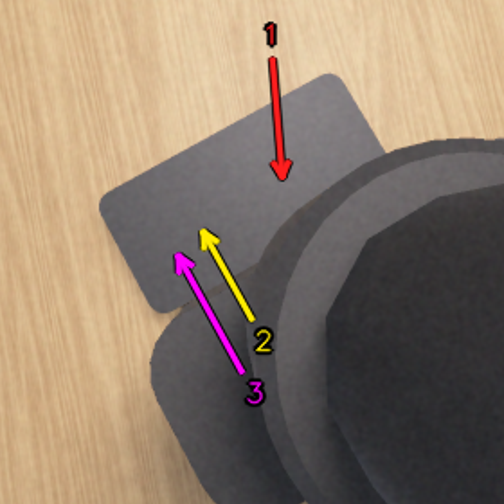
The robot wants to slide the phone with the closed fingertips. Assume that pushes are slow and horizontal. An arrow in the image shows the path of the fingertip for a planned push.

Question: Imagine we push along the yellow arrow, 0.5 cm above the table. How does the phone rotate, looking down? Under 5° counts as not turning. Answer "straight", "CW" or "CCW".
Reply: CW

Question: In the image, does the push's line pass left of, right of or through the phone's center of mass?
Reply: Left of it

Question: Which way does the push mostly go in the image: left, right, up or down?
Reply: up

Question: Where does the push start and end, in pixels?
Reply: From (251, 319) to (203, 232)
